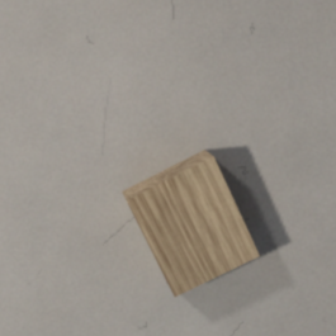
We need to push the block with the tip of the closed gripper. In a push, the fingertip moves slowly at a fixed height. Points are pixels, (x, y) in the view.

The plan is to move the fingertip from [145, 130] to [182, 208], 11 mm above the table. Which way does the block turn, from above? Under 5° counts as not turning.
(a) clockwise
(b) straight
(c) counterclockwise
b

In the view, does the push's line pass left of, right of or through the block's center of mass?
Through it

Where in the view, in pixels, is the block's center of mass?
[189, 223]

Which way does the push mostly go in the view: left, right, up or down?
down
